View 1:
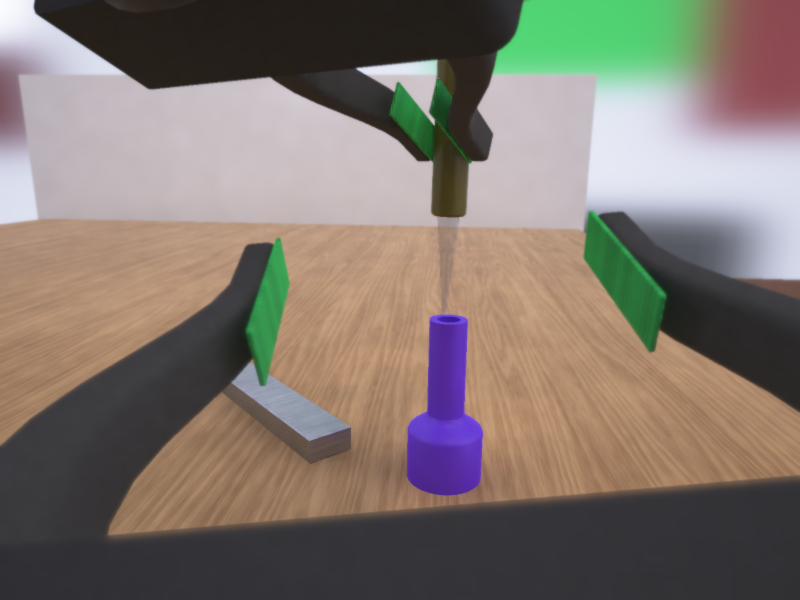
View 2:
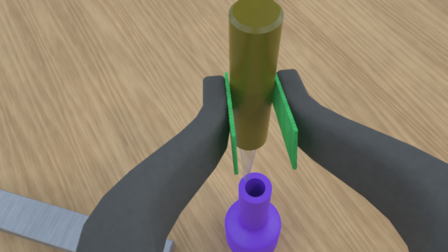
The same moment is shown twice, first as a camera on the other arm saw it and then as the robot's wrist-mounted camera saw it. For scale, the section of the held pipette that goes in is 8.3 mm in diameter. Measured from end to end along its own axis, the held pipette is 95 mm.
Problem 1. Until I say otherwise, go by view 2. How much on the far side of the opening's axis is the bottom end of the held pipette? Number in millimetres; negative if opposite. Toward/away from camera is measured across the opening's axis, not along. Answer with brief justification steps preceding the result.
View 2: bottom at (246, 179), opening at (255, 187)
View 1: bottom at (443, 312), opening at (448, 319)
Let g be the gap along the axis, d the offset away from view 2's camera, and s the offset to the right in view 2
s ≈ -4.1 mm
In view 2 it looks 3.0 mm out along the axis: 0.4 g + 0.91 d + 0.03 s = 3.0
In view 1 it looks 2.8 mm out along the axis: 0.97 g + 0.22 d - 0.15 s = 2.8
Solving: g = 1.6 mm, d = 2.7 mm
Final answer: 2.7

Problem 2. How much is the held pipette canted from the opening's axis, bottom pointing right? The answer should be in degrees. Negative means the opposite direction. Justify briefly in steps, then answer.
Bottom at (246, 179)
50 mm back along its center line: (249, 116)
If it were straight, that would be at (247, 116)
The difference has a component of 2.6 px right
At about 2.99 px/mm, that's 2.6 / 2.99 = 0.9 mm
Its top leans asin(0.9 / 50) = 1° that way, so its bottom points left
Final answer: -1

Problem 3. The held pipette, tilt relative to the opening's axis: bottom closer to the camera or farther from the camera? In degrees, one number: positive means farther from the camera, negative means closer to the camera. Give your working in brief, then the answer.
If it were straight, the held pipette would be seen about 25° from end-on
It's seen about 25° from end-on
Its top leans 25 - 25 = 0°
Final answer: 0
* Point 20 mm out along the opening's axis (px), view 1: (450, 268)
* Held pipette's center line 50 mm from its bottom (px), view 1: (450, 181)
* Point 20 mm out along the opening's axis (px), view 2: (256, 167)
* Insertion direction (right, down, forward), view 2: [0.04, 0.54, 0.84]
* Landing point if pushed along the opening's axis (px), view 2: (246, 181)
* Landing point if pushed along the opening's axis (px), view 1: (443, 316)

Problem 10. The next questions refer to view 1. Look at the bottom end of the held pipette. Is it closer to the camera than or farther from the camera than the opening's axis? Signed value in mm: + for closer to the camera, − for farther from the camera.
-4.5

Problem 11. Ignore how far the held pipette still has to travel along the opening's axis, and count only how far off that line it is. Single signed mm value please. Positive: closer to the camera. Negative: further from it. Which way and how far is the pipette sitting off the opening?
-4.5
